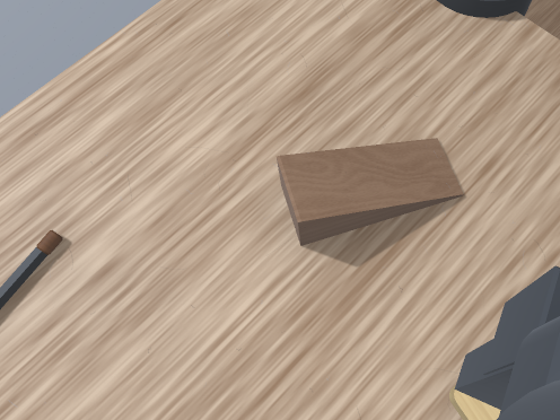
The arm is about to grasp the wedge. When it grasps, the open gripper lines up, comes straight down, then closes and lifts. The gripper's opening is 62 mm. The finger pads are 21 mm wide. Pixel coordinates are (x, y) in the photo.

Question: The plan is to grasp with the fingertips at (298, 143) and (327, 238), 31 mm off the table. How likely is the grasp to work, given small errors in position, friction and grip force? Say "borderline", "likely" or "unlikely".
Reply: likely
